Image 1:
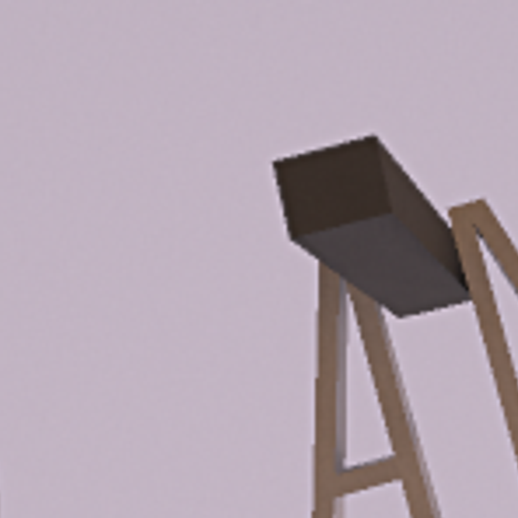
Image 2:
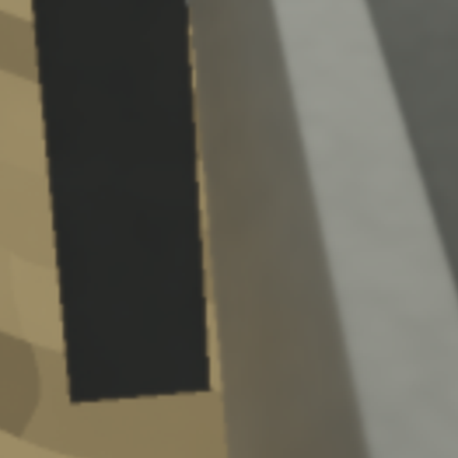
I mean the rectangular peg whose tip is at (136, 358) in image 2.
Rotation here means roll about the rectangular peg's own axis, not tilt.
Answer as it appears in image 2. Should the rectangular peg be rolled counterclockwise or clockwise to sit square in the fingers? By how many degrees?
3° clockwise

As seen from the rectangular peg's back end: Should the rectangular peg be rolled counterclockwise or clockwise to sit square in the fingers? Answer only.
Clockwise

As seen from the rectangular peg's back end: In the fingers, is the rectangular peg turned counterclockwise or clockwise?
Counterclockwise
